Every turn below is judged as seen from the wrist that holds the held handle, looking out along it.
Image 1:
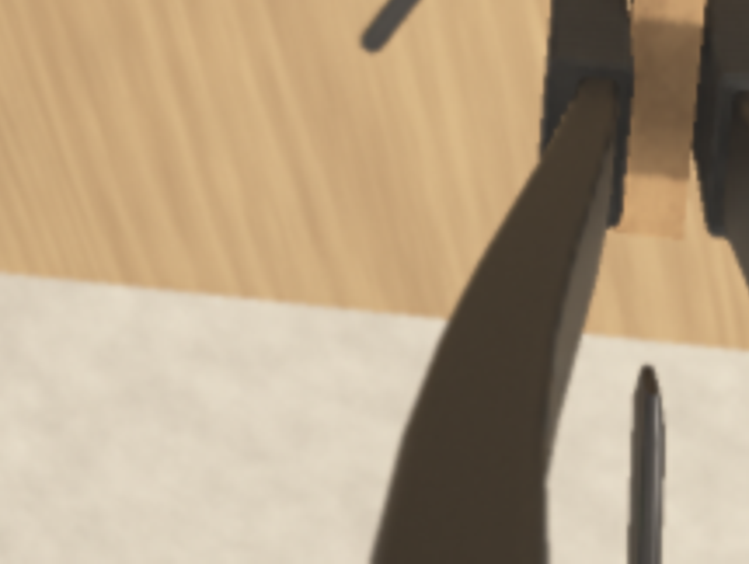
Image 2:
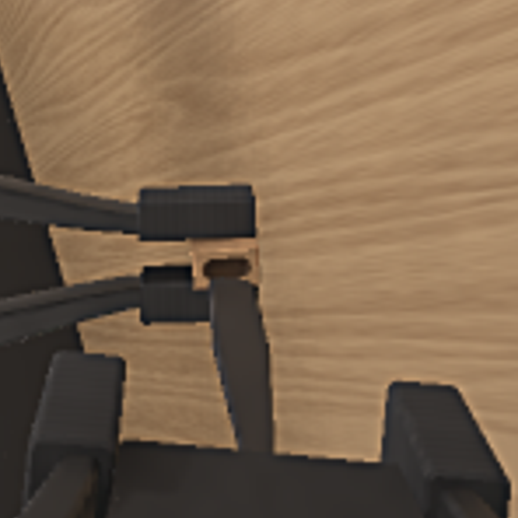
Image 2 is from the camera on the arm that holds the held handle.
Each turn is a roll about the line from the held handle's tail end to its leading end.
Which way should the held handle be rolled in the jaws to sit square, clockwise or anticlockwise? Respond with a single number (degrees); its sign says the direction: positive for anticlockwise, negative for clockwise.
0
